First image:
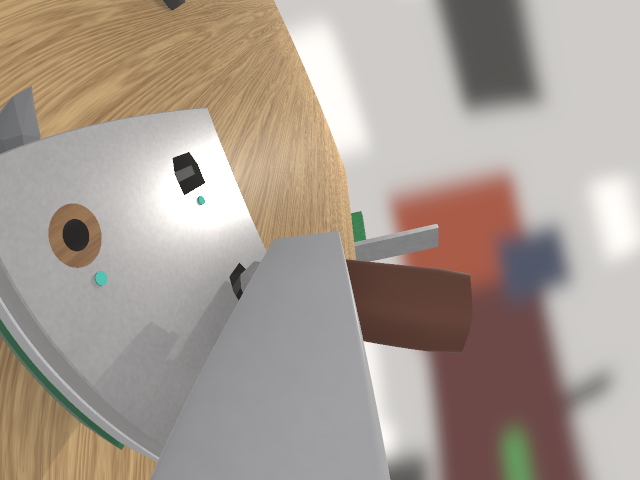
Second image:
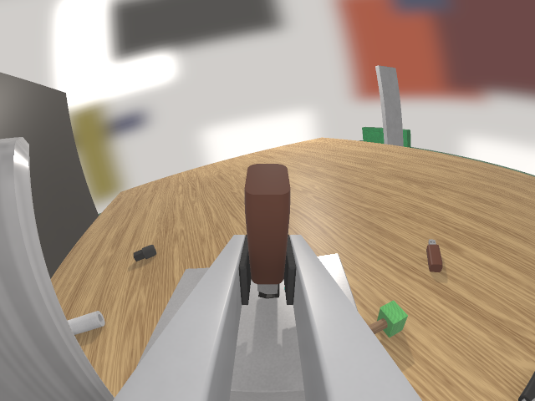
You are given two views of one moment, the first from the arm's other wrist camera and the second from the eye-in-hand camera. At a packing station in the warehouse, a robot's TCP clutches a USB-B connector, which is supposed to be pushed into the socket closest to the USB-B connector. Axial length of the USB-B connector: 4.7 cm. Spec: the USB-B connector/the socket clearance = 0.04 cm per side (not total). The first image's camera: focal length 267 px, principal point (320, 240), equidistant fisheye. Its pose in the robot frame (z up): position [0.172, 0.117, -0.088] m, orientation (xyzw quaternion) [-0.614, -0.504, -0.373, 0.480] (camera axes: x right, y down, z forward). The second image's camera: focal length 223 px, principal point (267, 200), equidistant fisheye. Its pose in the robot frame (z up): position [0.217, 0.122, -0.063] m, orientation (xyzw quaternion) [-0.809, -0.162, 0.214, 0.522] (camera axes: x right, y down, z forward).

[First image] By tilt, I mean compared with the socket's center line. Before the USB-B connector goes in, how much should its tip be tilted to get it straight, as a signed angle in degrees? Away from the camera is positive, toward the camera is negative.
-8°

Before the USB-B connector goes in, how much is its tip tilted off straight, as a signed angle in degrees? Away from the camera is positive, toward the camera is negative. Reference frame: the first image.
+8°

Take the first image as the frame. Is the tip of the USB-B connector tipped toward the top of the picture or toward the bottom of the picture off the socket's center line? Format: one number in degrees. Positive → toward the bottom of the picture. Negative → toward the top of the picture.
-17

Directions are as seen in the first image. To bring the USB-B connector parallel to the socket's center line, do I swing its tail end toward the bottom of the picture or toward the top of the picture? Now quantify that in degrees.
up, 17°

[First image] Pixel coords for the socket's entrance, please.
(241, 282)

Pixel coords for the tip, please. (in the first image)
(250, 280)

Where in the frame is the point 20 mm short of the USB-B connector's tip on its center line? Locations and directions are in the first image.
(329, 294)

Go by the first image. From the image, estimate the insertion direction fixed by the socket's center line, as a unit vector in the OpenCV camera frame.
[-0.94, 0.21, 0.26]

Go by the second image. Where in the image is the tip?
(267, 285)

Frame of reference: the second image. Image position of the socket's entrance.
(269, 290)

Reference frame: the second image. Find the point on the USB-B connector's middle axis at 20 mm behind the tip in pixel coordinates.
(267, 252)

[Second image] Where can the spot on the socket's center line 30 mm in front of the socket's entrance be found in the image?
(252, 223)

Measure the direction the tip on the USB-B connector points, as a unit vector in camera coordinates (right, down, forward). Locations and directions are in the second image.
[0.00, 0.79, 0.61]

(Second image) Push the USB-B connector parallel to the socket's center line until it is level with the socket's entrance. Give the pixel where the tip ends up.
(268, 289)

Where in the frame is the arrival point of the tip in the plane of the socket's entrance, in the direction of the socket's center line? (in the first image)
(241, 281)

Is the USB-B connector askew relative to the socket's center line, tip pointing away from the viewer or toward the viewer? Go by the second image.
away

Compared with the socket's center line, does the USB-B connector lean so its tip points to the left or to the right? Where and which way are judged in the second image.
left

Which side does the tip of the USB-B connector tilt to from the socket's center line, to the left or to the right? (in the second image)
left
